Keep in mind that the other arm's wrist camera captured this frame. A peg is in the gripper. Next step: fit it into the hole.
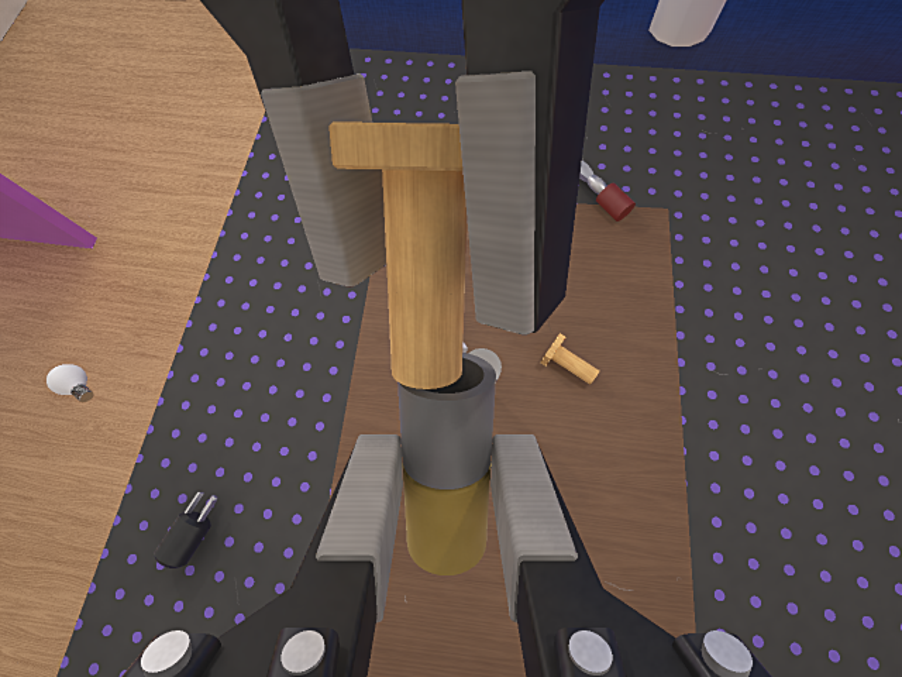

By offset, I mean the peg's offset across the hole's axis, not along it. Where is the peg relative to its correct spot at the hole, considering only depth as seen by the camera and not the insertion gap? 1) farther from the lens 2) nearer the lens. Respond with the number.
2
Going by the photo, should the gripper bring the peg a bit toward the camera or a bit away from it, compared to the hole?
A bit away from the camera, 1.2 mm.
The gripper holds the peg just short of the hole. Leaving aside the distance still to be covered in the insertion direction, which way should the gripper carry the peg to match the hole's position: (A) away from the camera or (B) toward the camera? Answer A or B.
A
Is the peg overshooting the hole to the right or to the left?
left
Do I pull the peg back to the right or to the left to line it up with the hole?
right
